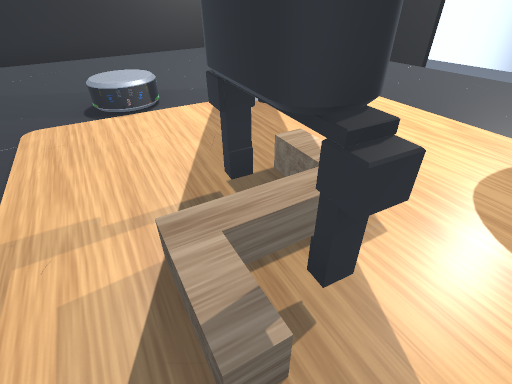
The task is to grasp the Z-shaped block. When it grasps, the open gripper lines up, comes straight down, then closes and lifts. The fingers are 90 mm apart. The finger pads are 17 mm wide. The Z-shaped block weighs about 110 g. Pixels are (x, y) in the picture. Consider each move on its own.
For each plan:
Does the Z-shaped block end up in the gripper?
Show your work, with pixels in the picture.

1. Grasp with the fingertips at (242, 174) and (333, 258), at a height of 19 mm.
Way in: clear.
The fingers overlap it by 11 mm from their tips.
Width at the pads: 25 mm
Once gripped, the pads press on it head-on.
Weight: about 110 g
Center of mass: (279, 213), 0 mm horizontally from the middle of where it's gripped
The pads can hold that.
Answer: Yes

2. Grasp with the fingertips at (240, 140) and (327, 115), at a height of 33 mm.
Way in: clear.
Between the pads: nothing. They close 4 mm short of it.
Answer: No

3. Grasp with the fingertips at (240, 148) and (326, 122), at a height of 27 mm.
Way in: clear.
The fingers overlap it by 3 mm from their tips.
Width at the pads: 25 mm
Once gripped, the pads press on it head-on.
Weight: about 110 g
Center of mass: (279, 213), 87 mm horizontally from the middle of where it's gripped
The pads can hold that.
Answer: Yes

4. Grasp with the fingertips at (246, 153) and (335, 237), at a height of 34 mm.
Way in: clear.
Between the pads: nothing. They close 4 mm short of it.
Answer: No

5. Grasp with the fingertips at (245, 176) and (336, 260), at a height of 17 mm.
Way in: clear.
The fingers overlap it by 13 mm from their tips.
Width at the pads: 24 mm
Once gripped, the pads press on it head-on.
Weight: about 110 g
Center of mass: (279, 213), 2 mm horizontally from the middle of where it's gripped
The pads can hold that.
Answer: Yes

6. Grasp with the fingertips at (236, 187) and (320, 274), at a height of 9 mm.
Way in: clear.
The fingers overlap it by 21 mm from their tips.
Width at the pads: 24 mm
Once gripped, the pads press on it head-on.
Weight: about 110 g
Center of mass: (279, 213), 5 mm horizontally from the middle of where it's gripped
The pads can hold that.
Answer: Yes

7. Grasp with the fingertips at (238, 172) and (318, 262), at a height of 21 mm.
Way in: clear.
The fingers overlap it by 8 mm from their tips.
Width at the pads: 25 mm
Once gripped, the pads press on it head-on.
Weight: about 110 g
Center of mass: (279, 213), 6 mm horizontally from the middle of where it's gripped
The pads can hold that.
Answer: Yes

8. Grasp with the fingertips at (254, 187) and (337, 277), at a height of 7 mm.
Way in: clear.
The fingers overlap it by 23 mm from their tips.
Width at the pads: 25 mm
Once gripped, the pads press on it head-on.
Weight: about 110 g
Center of mass: (279, 213), 5 mm horizontally from the middle of where it's gripped
The pads can hold that.
Answer: Yes
